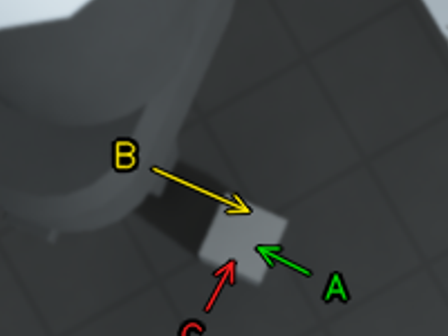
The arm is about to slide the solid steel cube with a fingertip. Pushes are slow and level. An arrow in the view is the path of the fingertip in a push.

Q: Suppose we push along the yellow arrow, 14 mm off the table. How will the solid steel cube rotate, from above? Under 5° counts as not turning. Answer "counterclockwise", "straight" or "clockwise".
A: clockwise
